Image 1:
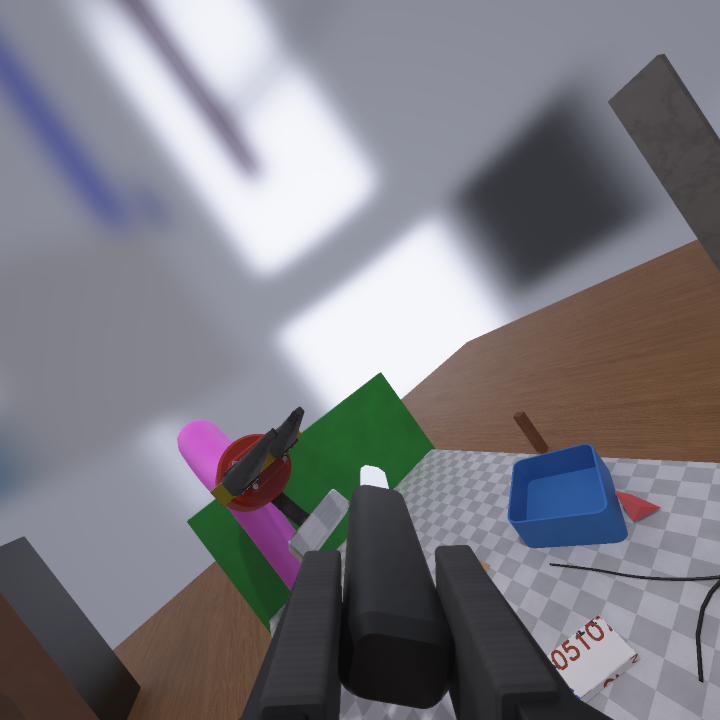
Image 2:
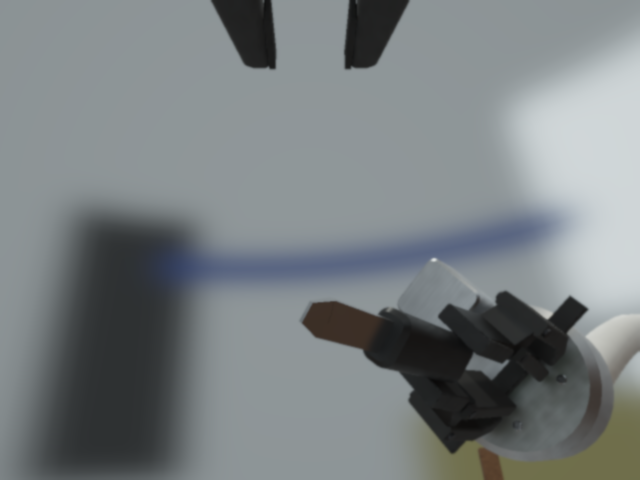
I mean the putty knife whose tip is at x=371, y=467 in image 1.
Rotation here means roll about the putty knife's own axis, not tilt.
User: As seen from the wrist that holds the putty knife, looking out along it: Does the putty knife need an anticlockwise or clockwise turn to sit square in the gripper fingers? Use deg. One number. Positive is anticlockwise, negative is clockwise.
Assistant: 13
